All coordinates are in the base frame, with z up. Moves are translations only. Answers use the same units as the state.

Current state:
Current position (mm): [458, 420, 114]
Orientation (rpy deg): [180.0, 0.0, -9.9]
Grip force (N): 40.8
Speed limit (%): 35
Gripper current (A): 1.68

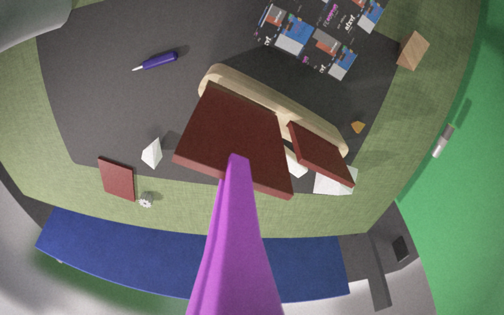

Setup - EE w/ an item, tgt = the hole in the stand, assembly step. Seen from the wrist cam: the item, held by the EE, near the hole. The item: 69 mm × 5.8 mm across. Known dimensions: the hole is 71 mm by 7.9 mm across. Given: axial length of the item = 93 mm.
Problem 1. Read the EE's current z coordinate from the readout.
114 mm
